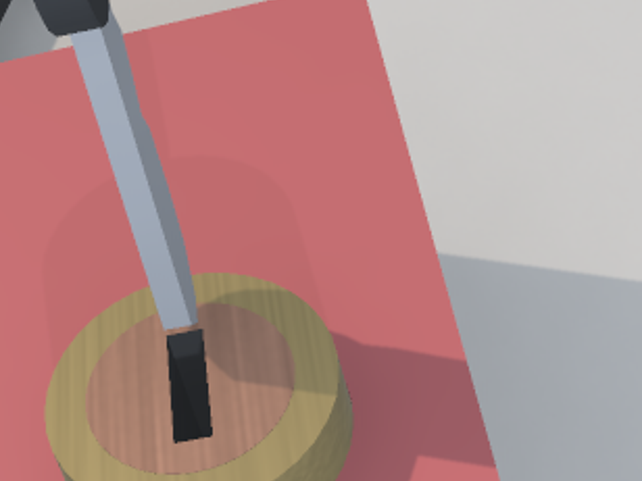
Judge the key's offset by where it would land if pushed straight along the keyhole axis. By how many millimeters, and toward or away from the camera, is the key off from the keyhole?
5.5 mm away from the camera.
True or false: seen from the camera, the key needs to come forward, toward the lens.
True
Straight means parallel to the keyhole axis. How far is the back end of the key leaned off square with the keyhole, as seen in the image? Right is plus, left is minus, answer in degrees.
2°
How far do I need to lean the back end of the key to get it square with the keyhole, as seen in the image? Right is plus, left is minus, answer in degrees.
-2°
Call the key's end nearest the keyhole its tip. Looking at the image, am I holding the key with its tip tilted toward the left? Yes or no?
Yes
